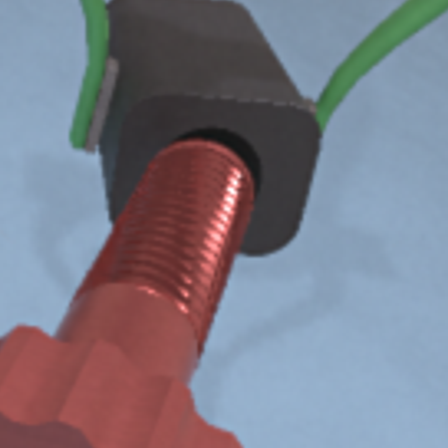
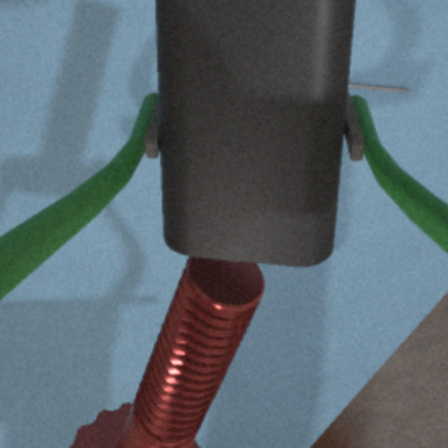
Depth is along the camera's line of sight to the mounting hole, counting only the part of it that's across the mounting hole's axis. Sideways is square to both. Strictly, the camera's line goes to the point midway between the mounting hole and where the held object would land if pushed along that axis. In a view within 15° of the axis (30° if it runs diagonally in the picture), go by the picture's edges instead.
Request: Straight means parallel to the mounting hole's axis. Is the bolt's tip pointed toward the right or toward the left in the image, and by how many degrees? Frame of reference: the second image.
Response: Toward the right, 17°
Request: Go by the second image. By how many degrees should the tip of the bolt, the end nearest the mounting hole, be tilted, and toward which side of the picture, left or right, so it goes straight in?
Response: 17° to the left
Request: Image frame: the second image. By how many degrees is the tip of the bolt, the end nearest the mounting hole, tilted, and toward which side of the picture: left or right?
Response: 17° to the right
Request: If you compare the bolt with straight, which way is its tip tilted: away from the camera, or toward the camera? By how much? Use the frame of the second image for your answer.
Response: Toward the camera, 5 degrees
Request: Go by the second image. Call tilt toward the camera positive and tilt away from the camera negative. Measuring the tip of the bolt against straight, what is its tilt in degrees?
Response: +5°
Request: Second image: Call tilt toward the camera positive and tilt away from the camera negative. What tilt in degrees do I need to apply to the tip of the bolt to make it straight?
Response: -5°
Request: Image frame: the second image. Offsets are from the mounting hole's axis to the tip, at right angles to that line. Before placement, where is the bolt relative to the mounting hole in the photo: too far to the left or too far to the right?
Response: It's too far to the left.
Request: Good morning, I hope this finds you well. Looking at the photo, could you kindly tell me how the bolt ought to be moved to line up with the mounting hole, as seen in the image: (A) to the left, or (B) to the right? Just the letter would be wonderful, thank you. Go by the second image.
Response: B
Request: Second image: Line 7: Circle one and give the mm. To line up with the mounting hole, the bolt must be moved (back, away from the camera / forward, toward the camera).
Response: Back, away from the camera, 3.0 mm
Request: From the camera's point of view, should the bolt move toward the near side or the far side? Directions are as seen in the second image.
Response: Toward the far side.
